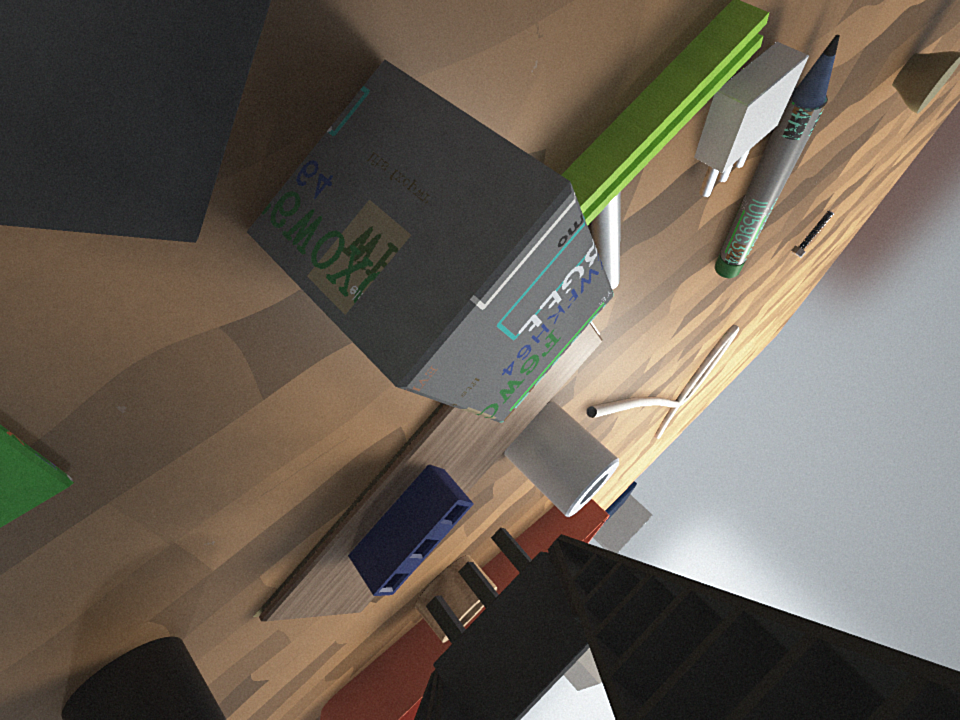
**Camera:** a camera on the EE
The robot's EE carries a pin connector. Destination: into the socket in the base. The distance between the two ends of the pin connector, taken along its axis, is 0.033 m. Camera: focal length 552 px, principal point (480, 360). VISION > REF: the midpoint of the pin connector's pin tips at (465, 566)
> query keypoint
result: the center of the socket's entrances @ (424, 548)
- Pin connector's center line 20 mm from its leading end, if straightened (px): (516, 632)
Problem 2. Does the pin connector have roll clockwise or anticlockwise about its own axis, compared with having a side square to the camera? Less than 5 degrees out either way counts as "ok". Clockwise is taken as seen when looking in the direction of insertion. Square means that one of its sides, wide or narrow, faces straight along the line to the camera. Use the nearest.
Anticlockwise
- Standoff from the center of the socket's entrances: 9.9 mm
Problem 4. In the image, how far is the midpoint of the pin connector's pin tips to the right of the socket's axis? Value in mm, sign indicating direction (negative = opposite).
5.4
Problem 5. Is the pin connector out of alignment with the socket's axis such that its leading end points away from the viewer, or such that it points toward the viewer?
Toward
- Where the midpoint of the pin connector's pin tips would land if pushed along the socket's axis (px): (443, 537)
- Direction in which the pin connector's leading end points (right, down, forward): [-0.62, -0.60, 0.50]
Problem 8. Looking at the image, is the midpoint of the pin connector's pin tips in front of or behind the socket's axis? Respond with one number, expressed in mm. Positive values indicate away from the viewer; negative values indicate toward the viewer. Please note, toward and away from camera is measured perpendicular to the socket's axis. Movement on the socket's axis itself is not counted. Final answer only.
2.5
